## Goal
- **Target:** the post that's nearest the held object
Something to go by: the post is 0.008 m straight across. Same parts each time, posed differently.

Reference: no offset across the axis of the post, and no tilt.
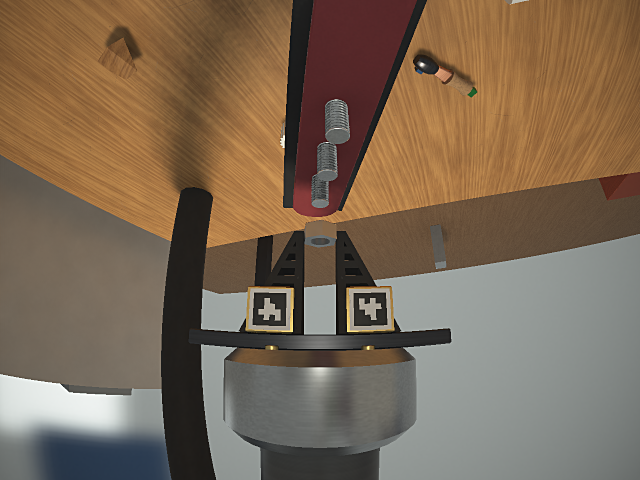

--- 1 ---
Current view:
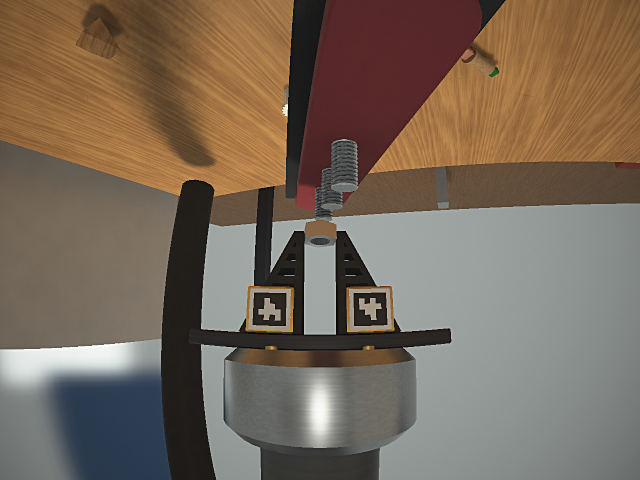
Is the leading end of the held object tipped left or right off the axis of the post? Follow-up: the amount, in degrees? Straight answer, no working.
left, 1.1 degrees
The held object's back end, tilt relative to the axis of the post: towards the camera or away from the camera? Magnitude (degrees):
towards, 13.9 degrees
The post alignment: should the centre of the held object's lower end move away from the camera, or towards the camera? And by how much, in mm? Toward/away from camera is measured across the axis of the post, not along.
away, 0.8 mm
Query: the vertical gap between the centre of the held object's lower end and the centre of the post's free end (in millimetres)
3.2 mm

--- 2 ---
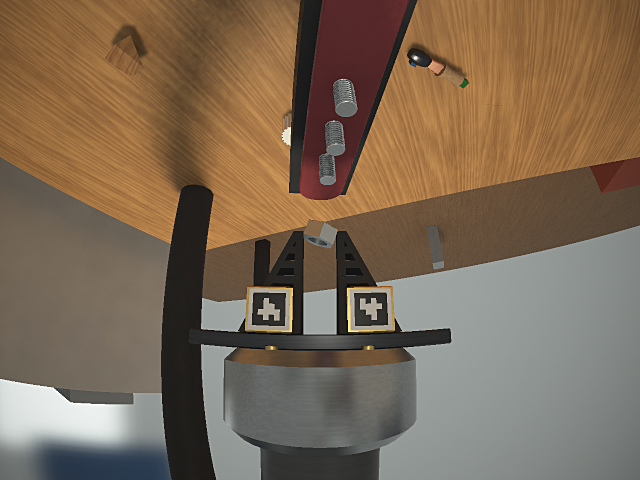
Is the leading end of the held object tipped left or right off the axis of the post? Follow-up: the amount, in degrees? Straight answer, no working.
right, 20.7 degrees
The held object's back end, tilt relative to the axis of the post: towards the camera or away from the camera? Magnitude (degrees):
away, 5.6 degrees
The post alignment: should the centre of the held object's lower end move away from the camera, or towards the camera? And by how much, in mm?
away, 1.5 mm
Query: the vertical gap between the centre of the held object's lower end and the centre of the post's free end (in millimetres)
24.5 mm

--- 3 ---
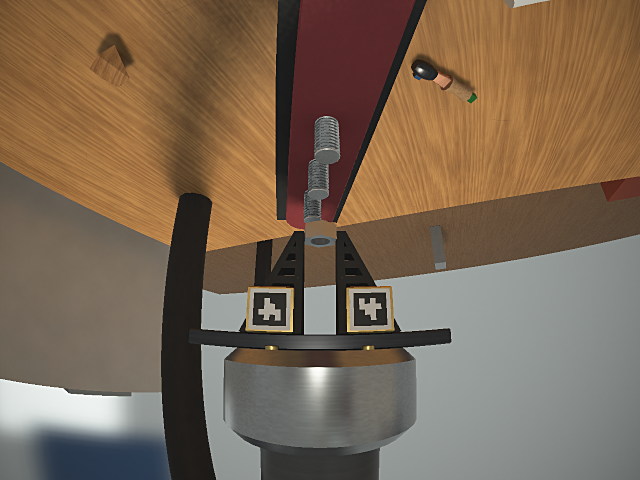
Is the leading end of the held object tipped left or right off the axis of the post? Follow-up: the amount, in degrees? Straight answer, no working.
0.0 degrees
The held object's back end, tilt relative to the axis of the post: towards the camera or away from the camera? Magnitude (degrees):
0.0 degrees
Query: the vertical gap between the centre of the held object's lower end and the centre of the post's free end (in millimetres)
2.6 mm

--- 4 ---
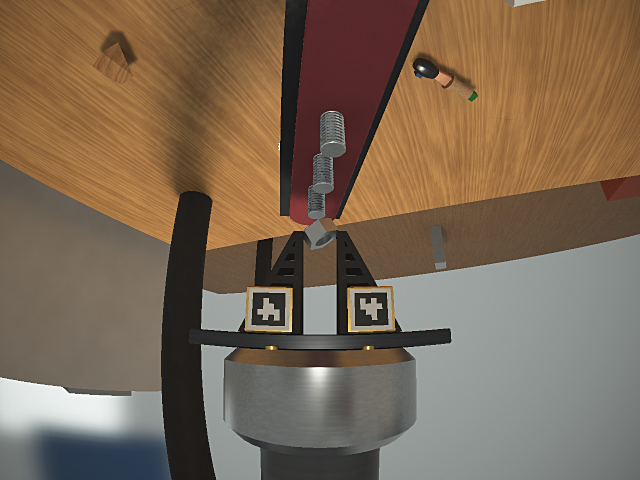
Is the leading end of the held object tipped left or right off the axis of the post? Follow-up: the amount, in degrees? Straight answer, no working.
left, 29.9 degrees
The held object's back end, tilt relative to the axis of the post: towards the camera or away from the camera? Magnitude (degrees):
towards, 2.3 degrees
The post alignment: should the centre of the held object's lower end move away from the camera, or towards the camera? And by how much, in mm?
0.0 mm
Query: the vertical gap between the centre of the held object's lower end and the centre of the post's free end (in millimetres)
5.6 mm

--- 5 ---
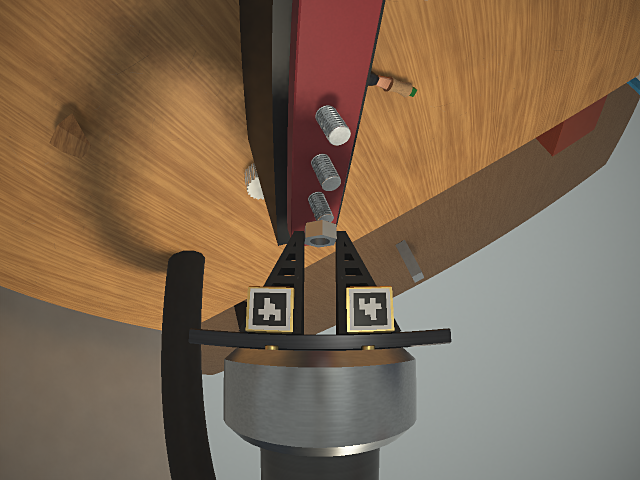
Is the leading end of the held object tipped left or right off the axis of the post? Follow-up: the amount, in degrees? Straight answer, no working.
right, 20.4 degrees
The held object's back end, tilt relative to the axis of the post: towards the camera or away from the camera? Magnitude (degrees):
away, 6.2 degrees
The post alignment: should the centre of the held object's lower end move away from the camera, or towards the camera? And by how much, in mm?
away, 1.3 mm
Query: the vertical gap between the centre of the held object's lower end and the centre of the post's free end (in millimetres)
2.7 mm

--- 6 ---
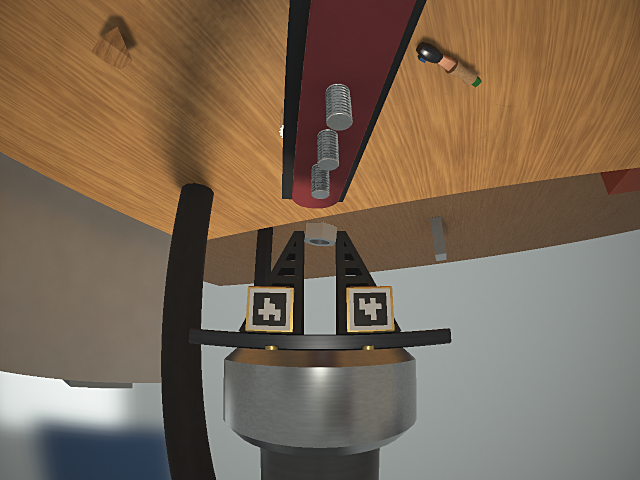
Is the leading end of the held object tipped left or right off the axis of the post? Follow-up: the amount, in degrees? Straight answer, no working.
right, 6.1 degrees
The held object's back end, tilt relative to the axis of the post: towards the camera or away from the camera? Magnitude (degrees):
away, 5.3 degrees
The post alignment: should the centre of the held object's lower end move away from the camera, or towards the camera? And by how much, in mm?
towards, 6.5 mm
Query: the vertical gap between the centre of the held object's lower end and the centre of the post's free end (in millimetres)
11.8 mm

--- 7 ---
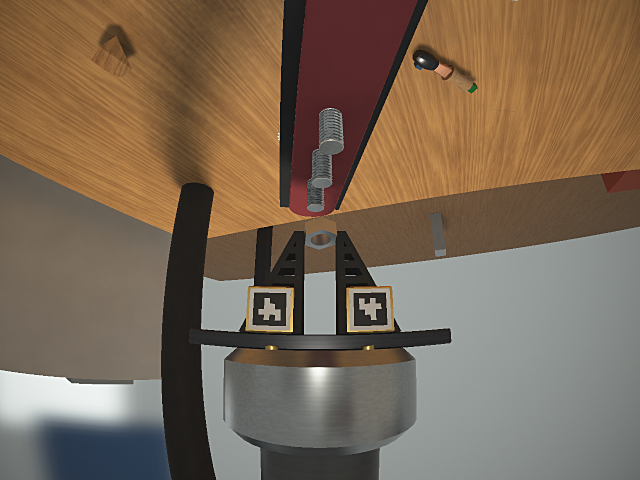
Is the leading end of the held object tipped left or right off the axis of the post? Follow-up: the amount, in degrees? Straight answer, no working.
left, 4.4 degrees
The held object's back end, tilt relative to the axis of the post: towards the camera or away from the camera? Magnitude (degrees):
towards, 15.6 degrees
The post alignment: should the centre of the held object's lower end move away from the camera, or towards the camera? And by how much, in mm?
away, 0.8 mm
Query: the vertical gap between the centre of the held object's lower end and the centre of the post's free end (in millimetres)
9.1 mm
